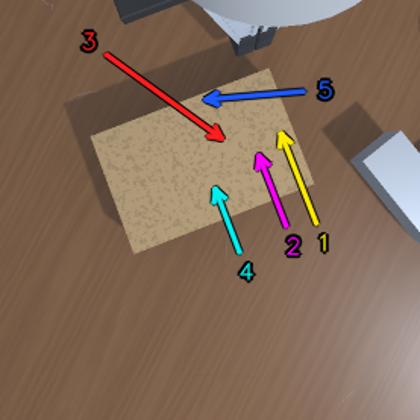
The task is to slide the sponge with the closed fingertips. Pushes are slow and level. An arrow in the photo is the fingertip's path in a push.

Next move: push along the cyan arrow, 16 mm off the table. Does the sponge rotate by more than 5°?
No.
